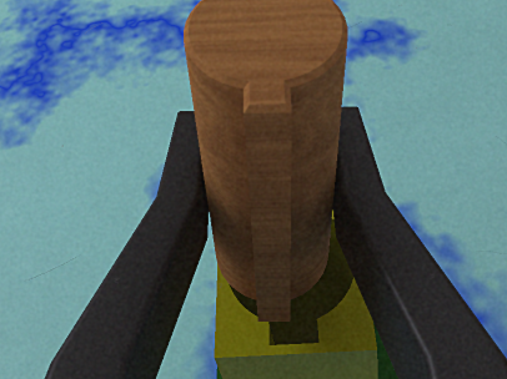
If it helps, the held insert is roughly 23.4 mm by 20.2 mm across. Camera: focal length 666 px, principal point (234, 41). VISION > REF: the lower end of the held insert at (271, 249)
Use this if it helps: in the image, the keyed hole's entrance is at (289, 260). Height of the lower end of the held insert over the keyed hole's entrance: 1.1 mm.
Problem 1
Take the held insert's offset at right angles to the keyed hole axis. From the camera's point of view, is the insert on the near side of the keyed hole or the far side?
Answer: The far side.

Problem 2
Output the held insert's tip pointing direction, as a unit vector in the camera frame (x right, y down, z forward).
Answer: [0.05, 0.72, 0.70]

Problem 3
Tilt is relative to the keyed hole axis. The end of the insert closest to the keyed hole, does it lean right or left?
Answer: It leans left.

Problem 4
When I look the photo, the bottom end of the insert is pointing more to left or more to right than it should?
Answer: left

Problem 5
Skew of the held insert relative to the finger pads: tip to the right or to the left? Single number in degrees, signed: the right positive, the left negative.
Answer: 0

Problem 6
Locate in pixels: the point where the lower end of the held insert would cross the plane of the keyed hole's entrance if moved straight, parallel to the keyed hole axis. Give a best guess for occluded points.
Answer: (272, 252)

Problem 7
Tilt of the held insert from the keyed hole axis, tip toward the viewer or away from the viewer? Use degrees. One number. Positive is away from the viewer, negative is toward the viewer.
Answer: 3

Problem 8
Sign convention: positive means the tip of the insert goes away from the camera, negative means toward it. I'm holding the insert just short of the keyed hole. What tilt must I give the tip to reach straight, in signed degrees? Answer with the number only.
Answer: -3

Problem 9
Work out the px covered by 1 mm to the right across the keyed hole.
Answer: 5.6

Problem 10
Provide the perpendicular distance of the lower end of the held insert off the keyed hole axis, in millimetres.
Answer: 4
